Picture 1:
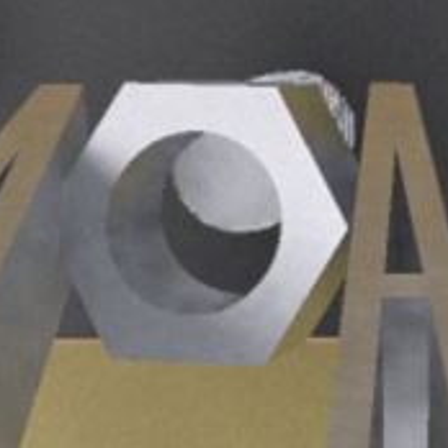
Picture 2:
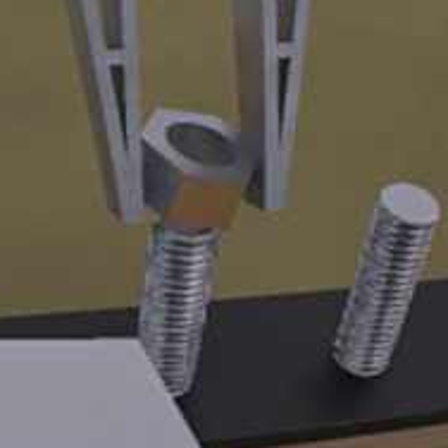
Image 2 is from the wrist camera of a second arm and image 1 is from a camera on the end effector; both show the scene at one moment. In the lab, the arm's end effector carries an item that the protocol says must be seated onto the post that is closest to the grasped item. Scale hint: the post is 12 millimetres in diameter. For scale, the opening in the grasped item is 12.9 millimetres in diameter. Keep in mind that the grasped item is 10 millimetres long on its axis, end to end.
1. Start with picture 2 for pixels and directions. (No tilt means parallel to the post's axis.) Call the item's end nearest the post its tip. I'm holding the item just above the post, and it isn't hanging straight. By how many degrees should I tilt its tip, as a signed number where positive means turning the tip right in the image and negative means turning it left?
11°

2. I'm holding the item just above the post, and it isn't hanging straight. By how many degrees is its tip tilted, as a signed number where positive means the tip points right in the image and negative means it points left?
-11°

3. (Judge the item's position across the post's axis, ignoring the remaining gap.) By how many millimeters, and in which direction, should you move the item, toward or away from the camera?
3.5 mm toward the camera

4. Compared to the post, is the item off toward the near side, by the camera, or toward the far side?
Toward the far side, 3.5 mm.

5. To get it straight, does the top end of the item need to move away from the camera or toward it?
Toward

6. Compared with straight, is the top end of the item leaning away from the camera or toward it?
Away

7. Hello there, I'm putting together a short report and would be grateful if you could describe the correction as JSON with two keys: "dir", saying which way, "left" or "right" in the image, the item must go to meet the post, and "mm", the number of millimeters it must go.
{"dir": "right", "mm": 1.4}

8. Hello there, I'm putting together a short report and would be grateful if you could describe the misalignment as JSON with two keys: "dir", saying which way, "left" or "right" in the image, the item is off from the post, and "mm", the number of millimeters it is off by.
{"dir": "left", "mm": 1.4}
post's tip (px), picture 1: (245, 155)
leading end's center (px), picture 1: (242, 208)
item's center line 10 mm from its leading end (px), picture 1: (194, 222)
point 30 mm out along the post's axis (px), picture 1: (183, 187)
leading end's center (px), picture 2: (183, 192)
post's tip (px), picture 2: (188, 217)
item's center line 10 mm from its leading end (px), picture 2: (201, 144)
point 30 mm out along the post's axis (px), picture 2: (209, 64)
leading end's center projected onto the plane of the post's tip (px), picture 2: (181, 203)
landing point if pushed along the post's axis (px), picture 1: (245, 205)
